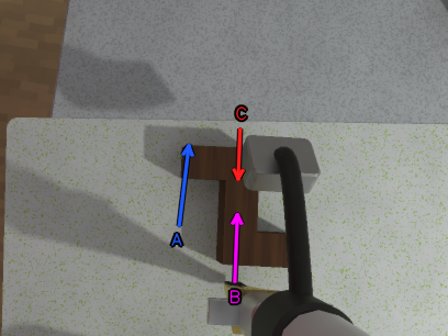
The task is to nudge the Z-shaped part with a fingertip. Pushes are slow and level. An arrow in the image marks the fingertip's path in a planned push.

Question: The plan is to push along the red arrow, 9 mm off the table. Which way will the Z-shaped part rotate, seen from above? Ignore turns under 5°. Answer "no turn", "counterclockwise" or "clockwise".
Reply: no turn
